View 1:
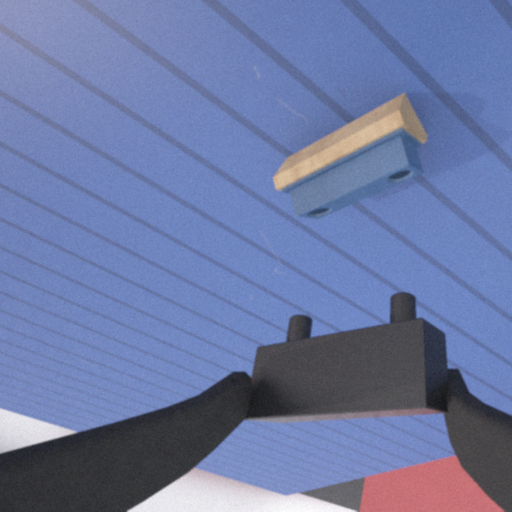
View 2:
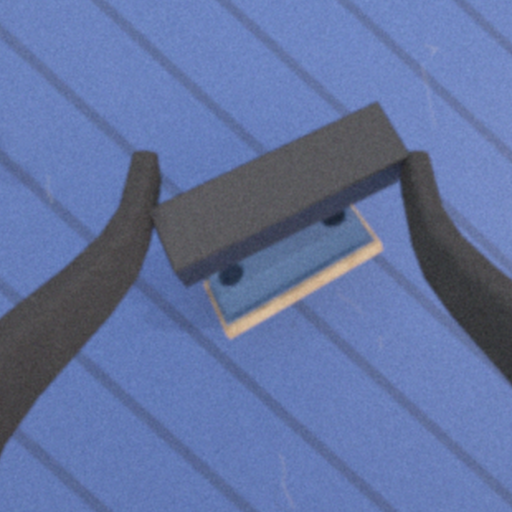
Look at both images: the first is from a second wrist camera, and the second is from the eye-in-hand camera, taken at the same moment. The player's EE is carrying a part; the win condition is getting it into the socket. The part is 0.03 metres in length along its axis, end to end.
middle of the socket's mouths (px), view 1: (357, 195)
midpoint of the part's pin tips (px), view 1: (348, 307)
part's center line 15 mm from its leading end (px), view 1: (345, 358)
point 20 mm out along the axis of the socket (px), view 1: (371, 246)
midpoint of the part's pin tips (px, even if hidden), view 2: (281, 217)
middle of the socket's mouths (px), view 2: (281, 243)
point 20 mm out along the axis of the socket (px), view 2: (264, 205)
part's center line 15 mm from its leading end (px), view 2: (281, 201)
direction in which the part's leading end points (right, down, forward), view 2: [0.00, 0.39, 0.92]
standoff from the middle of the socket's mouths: 40 mm
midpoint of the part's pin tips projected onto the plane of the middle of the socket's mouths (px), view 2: (315, 296)
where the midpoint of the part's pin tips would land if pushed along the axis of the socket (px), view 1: (317, 185)
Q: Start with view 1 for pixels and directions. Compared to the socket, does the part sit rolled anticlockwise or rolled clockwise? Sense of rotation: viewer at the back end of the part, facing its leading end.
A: clockwise
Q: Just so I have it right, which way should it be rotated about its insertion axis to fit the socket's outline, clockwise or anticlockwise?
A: Anticlockwise
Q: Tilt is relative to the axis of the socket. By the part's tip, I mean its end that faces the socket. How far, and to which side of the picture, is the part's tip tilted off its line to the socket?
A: 16° to the right
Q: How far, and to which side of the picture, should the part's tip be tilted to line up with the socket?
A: 16° to the left
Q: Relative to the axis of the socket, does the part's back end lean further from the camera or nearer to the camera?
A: nearer
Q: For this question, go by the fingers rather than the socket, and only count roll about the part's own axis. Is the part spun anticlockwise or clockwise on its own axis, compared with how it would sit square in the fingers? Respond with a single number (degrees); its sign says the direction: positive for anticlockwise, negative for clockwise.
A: 27
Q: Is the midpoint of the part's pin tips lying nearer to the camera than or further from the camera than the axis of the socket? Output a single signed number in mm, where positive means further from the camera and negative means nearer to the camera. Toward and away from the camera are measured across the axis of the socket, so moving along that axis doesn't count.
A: -19
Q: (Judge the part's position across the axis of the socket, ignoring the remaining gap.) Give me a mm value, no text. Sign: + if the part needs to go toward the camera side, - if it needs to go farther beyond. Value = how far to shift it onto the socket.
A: -19
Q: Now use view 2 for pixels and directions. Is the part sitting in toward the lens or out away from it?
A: in
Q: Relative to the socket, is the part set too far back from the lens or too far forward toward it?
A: Too far forward toward the lens, 22 mm.
